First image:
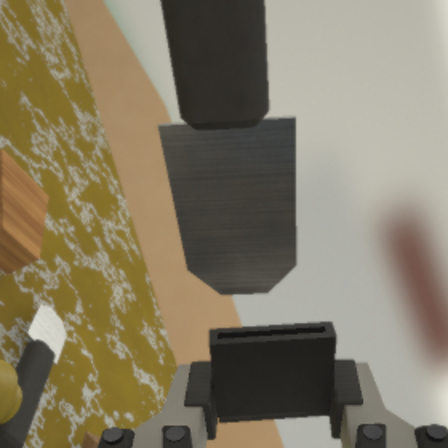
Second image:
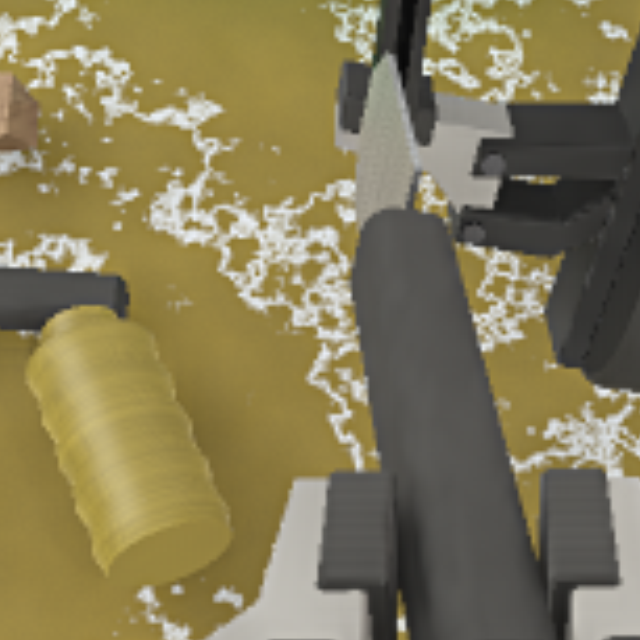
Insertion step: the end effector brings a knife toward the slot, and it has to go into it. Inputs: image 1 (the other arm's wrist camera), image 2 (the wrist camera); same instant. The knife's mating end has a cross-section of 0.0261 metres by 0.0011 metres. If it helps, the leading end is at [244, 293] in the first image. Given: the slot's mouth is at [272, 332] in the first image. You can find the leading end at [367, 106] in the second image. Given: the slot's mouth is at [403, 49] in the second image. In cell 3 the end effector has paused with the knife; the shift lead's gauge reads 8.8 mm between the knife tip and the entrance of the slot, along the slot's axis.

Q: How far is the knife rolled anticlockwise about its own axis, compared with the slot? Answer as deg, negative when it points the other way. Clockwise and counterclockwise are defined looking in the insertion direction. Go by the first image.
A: -5.1

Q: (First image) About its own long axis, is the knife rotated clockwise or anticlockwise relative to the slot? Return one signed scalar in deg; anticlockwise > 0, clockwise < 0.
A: -5.1

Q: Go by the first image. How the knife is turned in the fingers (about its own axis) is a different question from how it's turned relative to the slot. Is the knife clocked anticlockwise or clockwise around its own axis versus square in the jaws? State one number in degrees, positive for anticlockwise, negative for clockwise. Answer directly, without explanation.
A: -15.2

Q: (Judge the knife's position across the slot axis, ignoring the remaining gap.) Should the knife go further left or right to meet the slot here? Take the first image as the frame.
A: right

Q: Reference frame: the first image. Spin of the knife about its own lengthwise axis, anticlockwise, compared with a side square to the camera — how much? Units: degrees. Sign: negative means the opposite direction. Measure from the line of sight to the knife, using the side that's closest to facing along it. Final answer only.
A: -5.8

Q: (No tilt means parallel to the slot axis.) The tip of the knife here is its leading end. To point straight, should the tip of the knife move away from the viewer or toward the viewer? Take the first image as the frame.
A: toward

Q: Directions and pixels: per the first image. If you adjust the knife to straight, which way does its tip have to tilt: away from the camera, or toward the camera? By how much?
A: Toward the camera, 7.1 degrees

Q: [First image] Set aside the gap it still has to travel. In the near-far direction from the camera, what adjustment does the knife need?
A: Move it nearer the camera.

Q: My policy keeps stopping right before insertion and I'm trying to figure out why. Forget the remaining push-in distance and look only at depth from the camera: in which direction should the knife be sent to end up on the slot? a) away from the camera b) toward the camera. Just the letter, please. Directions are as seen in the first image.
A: b

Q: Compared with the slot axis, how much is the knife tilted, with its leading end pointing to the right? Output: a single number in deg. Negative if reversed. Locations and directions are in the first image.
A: 2.0

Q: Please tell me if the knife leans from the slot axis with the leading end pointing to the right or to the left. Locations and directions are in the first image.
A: right

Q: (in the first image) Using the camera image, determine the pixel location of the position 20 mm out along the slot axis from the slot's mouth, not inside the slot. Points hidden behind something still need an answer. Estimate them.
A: [270, 259]

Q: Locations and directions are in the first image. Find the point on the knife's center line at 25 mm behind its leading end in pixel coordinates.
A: [234, 197]

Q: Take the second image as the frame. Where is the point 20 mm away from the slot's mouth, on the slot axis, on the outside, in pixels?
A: [404, 105]

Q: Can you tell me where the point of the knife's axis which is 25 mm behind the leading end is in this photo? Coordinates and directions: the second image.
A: [385, 192]

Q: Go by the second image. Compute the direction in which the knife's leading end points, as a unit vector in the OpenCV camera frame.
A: [-0.16, -0.75, 0.64]

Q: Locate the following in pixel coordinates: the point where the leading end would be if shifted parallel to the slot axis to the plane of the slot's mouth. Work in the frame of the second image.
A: [367, 82]

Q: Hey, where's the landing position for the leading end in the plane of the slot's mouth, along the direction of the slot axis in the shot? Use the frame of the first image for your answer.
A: [246, 323]
